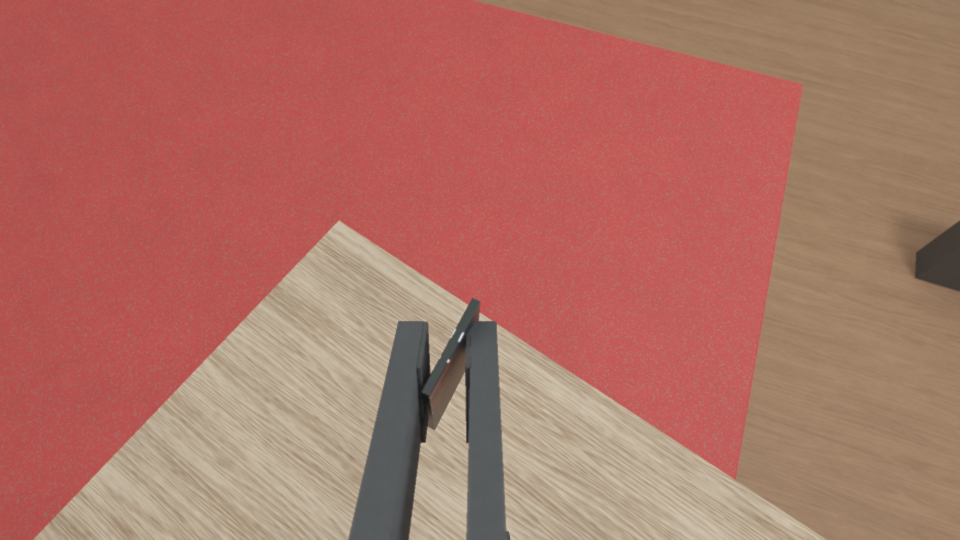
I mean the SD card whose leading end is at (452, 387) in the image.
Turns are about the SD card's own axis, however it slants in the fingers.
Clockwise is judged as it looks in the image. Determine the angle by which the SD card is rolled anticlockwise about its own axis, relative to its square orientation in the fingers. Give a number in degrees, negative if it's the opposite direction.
-26

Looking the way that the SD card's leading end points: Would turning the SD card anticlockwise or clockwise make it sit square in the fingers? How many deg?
26° anticlockwise

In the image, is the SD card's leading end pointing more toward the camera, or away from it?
Away

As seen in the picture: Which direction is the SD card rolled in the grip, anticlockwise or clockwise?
Clockwise

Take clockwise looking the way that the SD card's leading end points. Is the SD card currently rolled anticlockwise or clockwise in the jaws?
Clockwise
